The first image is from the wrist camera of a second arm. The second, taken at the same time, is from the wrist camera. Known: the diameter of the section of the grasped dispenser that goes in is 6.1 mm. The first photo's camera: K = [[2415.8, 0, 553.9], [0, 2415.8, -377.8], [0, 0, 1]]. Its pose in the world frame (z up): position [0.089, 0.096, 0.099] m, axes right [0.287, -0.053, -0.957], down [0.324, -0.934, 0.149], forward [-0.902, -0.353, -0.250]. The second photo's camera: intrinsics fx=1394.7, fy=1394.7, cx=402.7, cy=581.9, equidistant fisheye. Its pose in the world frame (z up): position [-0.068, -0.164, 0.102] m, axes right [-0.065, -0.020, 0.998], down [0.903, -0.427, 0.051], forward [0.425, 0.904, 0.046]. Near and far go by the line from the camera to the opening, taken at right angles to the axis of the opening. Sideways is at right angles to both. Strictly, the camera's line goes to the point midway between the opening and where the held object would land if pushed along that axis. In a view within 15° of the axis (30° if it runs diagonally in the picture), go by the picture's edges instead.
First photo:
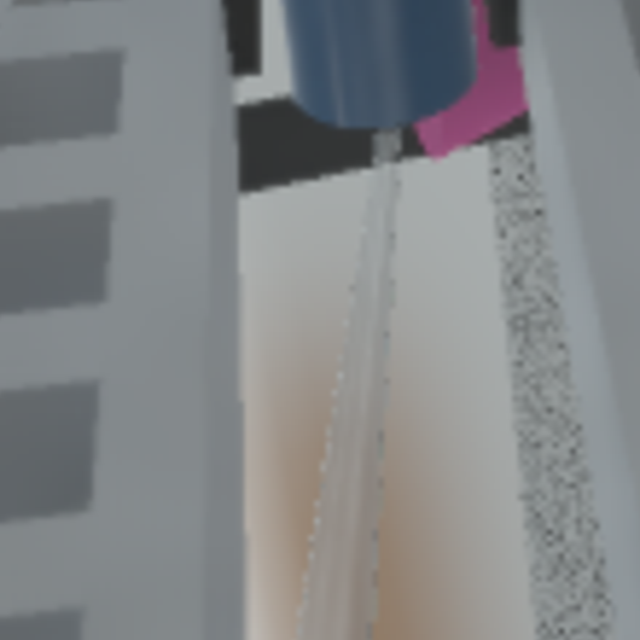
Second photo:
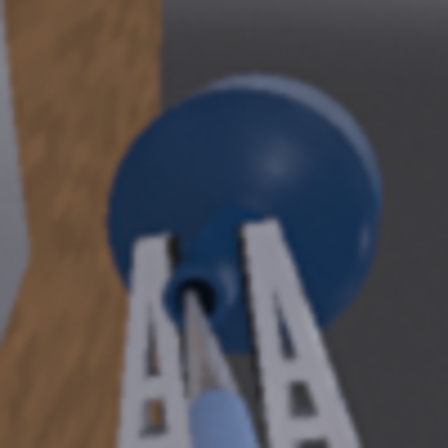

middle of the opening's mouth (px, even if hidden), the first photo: (385, 76)
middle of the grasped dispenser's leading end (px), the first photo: (389, 129)
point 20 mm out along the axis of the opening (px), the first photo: (420, 389)
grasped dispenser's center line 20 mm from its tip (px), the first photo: (355, 446)
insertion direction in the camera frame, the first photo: [-0.07, -0.93, -0.36]
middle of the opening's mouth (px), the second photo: (195, 299)
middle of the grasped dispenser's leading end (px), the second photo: (190, 296)
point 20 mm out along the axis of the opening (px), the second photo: (173, 336)
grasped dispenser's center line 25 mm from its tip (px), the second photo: (201, 345)
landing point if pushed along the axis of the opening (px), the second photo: (194, 289)
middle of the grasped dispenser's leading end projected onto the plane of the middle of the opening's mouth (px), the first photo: (382, 62)
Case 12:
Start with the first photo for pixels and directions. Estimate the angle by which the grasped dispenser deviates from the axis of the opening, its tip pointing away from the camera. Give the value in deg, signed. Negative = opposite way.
+2
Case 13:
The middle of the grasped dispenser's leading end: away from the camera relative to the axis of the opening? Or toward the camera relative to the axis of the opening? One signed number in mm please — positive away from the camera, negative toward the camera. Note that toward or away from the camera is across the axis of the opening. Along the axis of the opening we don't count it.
+1.5
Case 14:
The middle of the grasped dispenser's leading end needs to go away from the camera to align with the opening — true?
no
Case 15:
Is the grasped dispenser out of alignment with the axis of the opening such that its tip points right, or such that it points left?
right
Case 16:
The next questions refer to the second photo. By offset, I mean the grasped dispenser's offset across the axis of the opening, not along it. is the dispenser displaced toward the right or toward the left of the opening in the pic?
toward the left
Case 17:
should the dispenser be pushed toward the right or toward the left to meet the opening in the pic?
toward the right
